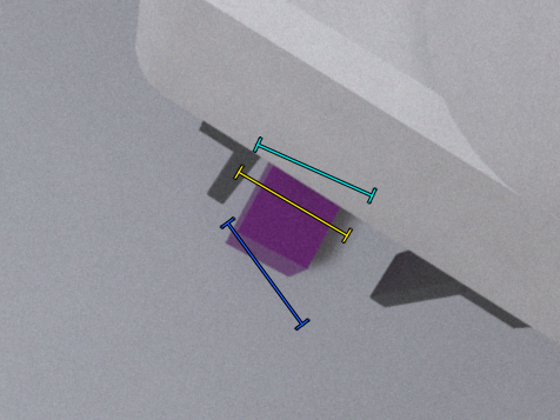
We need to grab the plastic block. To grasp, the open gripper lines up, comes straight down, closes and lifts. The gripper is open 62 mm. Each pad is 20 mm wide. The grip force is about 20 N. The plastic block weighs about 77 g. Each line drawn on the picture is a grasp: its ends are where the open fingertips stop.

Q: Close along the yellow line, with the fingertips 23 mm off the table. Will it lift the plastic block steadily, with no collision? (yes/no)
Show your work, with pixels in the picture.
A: Open fingertips: (238, 172) and (347, 235)
Way in: clear.
The fingers overlap it by 16 mm from their tips.
Width at the pads: 37 mm
Once gripped, the pads press on it head-on.
Weight: about 77 g
Center of mass: (291, 204), 1 mm horizontally from the middle of where it's gripped
The pads can hold that.
Answer: yes
